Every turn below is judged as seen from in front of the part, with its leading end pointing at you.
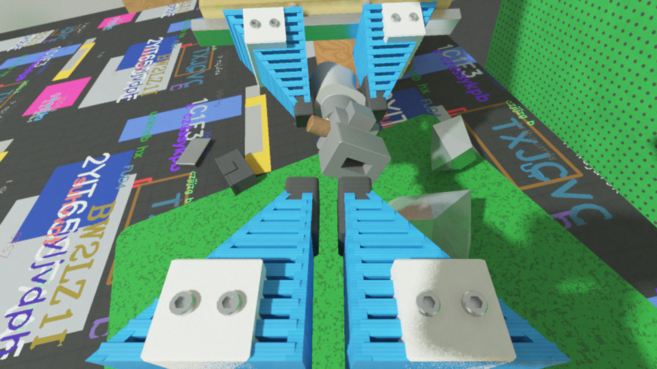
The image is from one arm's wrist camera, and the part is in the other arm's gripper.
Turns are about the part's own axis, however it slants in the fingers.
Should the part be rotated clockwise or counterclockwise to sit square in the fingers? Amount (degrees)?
counterclockwise, 26.0 degrees
